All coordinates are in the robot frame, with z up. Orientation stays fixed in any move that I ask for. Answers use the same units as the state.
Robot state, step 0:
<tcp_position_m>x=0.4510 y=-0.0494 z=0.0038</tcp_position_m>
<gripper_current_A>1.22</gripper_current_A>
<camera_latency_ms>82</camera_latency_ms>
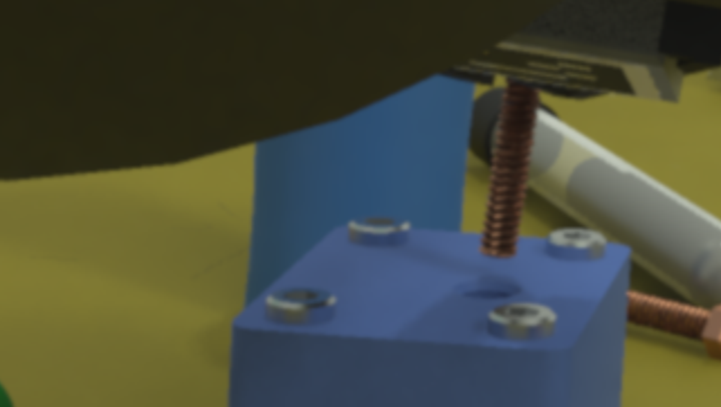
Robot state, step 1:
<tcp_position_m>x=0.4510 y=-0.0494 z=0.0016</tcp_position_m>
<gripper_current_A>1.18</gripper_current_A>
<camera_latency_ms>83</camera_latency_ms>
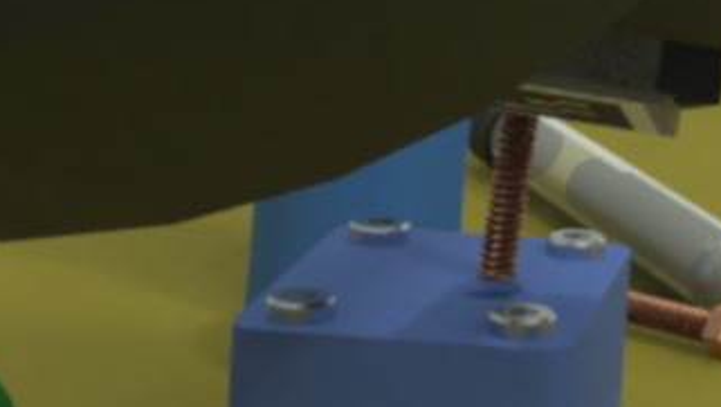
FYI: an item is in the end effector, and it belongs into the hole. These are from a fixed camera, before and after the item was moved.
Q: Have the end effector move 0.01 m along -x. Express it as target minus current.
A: x=-0.0100 y=0.0000 z=0.0000

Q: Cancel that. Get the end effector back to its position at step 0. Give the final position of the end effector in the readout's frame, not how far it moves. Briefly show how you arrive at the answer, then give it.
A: Now at x=0.4510 y=-0.0494 z=0.0016
Move by x=0.0000 y=0.0000 z=0.0022
x: 0.4510 + 0.0000 = 0.4510
y: -0.0494 + 0.0000 = -0.0494
z: 0.0016 + 0.0022 = 0.0038
Answer: x=0.4510 y=-0.0494 z=0.0038

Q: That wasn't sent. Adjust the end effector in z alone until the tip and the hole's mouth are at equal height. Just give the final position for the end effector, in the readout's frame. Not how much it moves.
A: x=0.4510 y=-0.0494 z=0.0013
